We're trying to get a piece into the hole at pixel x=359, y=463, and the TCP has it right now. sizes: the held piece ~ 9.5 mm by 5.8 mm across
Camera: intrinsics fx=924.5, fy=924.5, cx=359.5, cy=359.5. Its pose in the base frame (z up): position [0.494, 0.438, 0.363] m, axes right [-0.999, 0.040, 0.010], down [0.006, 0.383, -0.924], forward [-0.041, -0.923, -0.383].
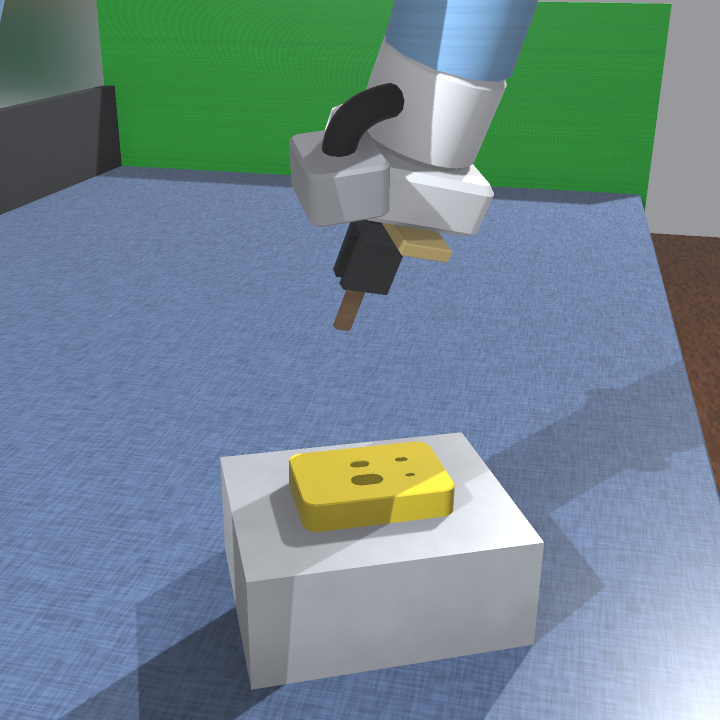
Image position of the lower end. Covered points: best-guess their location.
(341, 327)
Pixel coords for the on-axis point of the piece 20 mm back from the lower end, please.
(354, 294)
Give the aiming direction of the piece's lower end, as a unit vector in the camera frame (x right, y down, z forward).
[-0.32, 0.79, 0.52]
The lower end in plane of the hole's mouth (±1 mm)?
no
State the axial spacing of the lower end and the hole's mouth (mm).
78.3 mm
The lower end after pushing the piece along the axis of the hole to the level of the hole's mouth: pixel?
(341, 465)
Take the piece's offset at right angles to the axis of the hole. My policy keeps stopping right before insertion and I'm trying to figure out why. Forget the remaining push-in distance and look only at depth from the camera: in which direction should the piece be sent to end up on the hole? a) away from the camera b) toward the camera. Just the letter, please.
a
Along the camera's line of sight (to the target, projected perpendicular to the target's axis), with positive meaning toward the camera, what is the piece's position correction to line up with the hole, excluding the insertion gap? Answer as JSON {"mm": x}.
{"mm": -2.1}
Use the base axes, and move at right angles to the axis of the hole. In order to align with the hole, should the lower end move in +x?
no
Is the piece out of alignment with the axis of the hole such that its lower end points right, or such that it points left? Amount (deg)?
left, 18°
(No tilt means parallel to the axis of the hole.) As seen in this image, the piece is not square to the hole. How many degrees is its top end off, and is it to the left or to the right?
18 degrees, to the right
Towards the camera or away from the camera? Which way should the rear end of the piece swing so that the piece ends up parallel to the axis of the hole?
away
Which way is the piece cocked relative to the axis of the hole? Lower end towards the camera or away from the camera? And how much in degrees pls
away, 11°
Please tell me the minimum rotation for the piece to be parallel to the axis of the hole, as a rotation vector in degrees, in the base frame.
[11, 18, 0]
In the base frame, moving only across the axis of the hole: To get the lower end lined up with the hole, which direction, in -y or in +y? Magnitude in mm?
-y, 1.8 mm
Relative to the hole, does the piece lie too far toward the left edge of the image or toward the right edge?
It lies too far toward the left edge.
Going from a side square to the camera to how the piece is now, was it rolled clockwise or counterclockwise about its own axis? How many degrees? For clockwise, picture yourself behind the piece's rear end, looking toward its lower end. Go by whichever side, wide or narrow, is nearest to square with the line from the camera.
counterclockwise, 28°
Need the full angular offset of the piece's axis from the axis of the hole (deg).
21°
